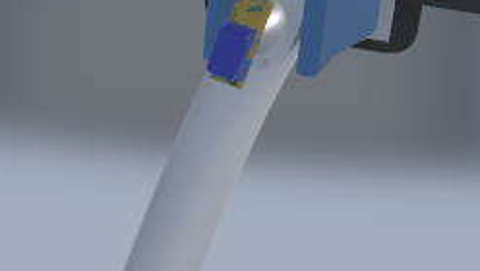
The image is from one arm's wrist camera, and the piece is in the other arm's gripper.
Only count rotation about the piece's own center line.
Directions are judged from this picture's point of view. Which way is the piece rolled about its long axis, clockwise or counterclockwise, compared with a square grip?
clockwise

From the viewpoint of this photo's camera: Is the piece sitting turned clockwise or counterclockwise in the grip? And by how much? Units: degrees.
14° clockwise

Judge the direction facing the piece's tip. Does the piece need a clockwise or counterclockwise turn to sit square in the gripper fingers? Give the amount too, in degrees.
14° counterclockwise
